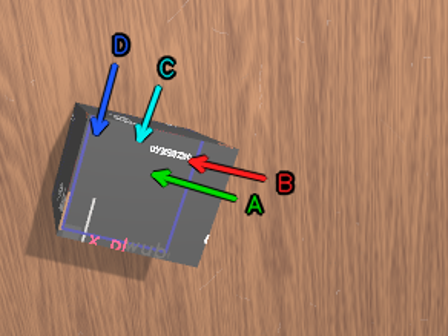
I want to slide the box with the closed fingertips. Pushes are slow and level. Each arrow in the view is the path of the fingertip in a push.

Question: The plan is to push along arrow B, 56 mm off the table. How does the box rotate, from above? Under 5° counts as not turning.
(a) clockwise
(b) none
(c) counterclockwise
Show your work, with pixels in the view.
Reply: The push goes from (263, 178) to (191, 161).
In the view, it goes mostly left.
The center of mass is at (130, 176). Projected to the push's height, it's at (139, 186).
The push's line passes above the center of mass.
Pushing left, above the center of mass, turns it counterclockwise.
Answer: c
